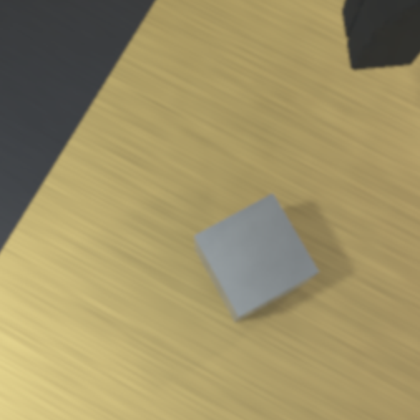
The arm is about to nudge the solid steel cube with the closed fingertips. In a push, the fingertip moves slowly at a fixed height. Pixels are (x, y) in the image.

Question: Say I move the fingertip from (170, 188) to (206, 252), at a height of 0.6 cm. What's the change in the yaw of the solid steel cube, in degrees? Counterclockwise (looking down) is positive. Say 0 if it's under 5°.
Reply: 33
